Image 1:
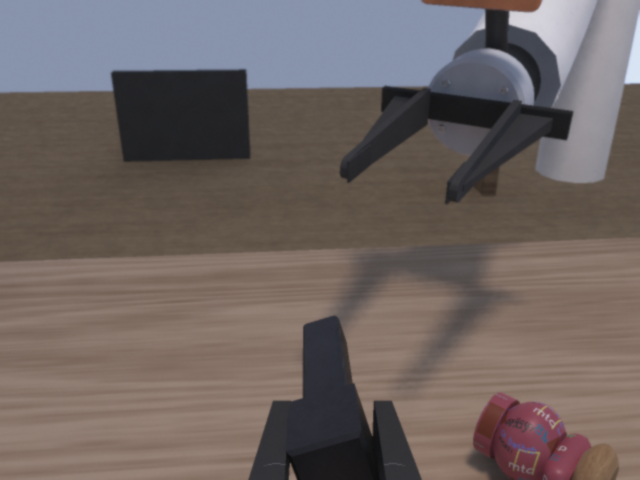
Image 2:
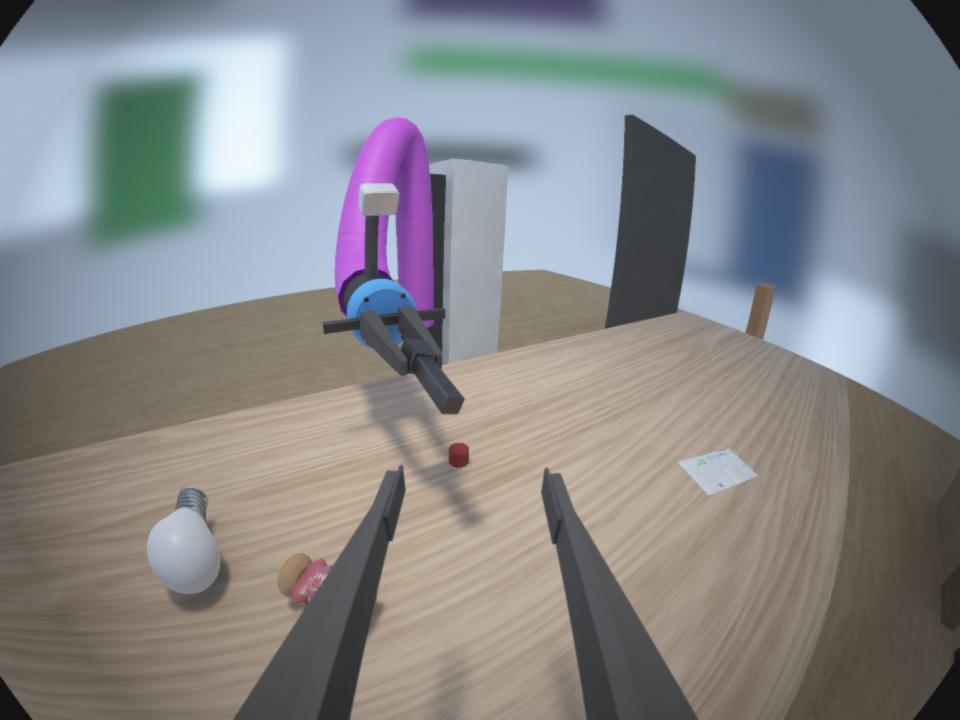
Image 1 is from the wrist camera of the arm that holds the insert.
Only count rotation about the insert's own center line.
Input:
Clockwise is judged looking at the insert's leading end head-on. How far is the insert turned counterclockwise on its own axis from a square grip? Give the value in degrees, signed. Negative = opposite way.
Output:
-17
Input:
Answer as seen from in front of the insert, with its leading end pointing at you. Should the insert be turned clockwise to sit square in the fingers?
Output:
No
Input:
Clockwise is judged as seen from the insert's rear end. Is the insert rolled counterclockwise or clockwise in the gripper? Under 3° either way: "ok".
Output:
Counterclockwise
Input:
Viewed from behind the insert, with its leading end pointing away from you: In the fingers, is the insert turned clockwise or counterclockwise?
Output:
Counterclockwise
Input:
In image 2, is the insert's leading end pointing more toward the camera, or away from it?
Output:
Toward
